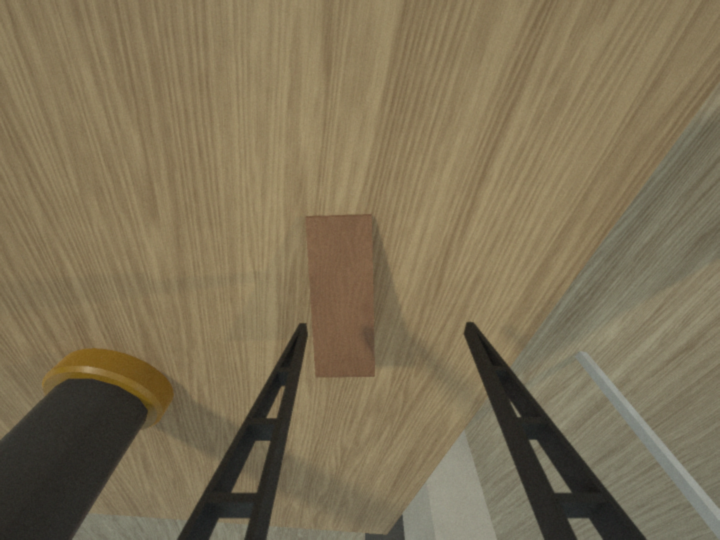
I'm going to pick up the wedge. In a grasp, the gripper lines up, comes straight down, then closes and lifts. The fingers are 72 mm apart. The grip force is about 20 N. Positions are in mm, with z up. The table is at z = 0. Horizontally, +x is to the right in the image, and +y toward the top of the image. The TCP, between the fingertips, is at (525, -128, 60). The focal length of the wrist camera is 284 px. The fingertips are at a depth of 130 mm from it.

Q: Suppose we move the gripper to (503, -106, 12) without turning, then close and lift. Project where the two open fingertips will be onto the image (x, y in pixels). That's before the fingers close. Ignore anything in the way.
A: (276, 238) and (405, 237)

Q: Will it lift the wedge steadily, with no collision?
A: No.
